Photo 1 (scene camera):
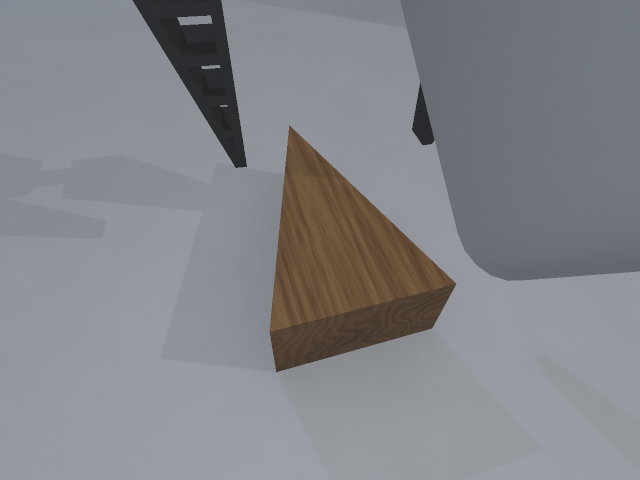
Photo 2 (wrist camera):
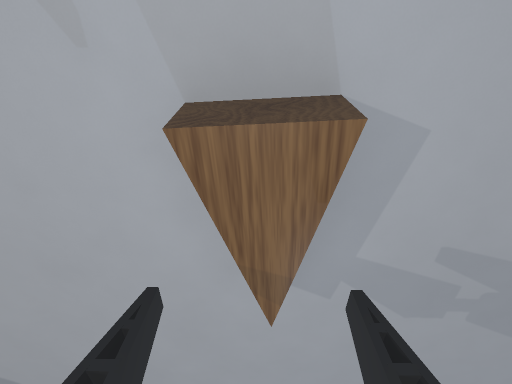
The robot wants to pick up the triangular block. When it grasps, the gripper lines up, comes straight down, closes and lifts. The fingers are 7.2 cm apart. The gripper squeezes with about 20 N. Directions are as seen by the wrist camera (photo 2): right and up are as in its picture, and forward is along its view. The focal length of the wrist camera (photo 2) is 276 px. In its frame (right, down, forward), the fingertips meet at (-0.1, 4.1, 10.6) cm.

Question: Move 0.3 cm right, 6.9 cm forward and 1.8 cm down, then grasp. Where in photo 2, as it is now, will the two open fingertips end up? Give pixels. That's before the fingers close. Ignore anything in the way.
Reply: (203, 284) and (316, 285)

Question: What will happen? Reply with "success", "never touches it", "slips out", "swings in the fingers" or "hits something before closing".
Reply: success
